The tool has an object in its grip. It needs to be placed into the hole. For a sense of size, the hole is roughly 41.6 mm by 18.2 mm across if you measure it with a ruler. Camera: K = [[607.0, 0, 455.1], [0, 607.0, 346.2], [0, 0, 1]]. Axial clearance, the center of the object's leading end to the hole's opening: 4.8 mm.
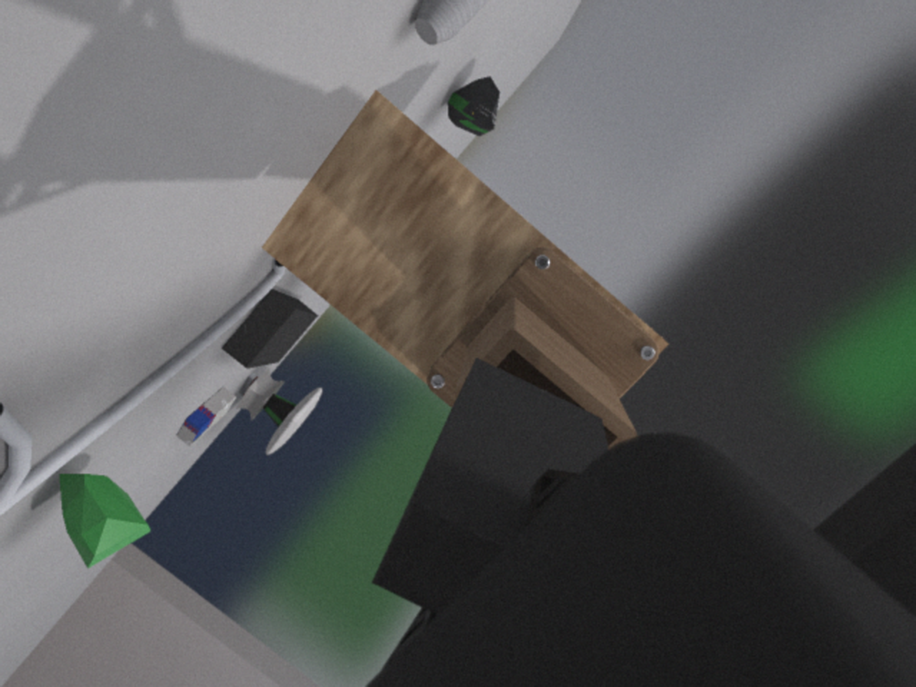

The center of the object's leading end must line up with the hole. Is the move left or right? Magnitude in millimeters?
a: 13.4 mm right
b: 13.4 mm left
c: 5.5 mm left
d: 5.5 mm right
d

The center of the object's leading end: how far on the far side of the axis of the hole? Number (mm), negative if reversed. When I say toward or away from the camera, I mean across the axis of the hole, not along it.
-3.4

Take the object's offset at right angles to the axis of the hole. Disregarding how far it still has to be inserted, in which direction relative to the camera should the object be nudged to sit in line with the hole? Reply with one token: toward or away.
away

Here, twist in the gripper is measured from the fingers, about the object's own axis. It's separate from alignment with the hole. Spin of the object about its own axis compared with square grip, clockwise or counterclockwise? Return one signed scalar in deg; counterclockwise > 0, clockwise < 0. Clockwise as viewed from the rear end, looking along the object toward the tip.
15

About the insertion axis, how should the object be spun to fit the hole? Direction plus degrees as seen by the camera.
CW 15°

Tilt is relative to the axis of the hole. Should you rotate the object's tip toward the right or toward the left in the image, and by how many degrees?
Toward the left, 3°

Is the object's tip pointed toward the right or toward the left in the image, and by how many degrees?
Toward the right, 3°

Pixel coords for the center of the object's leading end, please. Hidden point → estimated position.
[526, 411]

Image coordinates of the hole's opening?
[545, 414]

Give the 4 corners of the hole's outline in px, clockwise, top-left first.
[513, 348], [617, 437], [576, 478], [473, 392]

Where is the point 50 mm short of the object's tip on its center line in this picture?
[516, 492]

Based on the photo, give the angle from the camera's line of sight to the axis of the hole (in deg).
20 degrees

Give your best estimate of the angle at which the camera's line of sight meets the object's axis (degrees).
20 degrees

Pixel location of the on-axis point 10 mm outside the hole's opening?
[547, 426]

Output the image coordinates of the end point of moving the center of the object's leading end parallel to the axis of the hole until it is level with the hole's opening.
[526, 405]

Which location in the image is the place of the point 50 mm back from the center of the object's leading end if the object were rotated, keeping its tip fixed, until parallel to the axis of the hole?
[530, 490]
